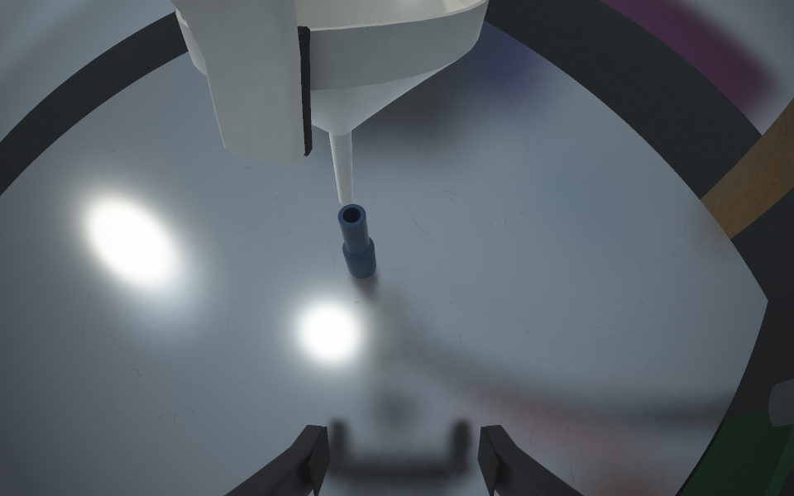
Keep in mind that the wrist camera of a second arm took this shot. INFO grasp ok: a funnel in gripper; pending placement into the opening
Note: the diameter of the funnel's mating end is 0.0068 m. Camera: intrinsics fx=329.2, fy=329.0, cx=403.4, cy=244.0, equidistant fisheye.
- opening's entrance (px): [351, 215]
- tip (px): [346, 199]
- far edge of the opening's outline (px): [350, 207]
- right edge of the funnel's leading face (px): [353, 198]
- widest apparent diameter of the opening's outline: 18 px
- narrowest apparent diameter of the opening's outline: 15 px
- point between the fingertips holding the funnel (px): [335, 64]
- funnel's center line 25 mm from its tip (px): [342, 156]
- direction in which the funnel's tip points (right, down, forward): [-0.09, 0.44, 0.89]
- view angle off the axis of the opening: 33°
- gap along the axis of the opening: 15.6 mm
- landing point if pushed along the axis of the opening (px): [350, 220]
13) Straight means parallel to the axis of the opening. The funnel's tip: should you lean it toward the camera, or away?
toward
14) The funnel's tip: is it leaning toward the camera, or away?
away
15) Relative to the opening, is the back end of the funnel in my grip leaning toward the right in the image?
Yes
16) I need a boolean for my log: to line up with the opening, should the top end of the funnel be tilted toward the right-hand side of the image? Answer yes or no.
no
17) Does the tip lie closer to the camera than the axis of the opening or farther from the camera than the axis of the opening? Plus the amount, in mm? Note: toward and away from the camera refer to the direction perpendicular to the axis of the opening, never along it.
2.6 mm closer
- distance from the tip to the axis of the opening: 2.7 mm
